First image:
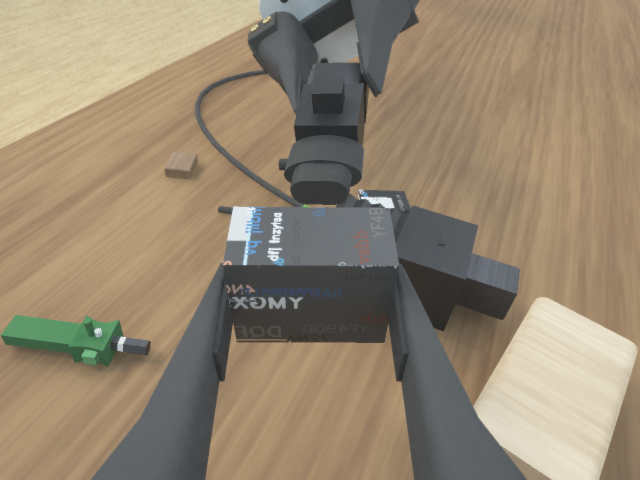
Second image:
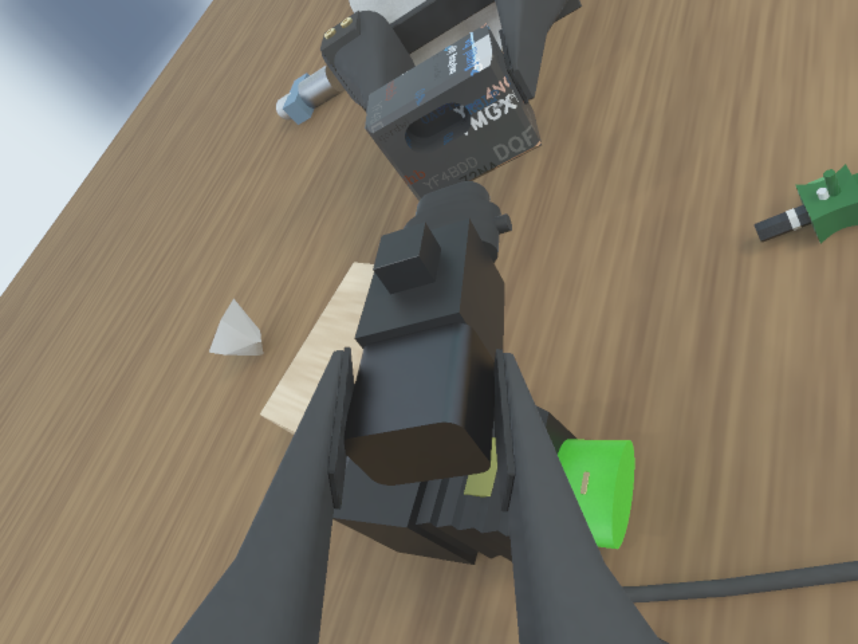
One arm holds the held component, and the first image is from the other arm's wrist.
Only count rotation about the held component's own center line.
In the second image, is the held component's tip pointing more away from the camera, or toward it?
Away

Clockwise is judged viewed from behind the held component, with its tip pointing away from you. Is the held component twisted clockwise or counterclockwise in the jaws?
Counterclockwise

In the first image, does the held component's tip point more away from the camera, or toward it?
Toward
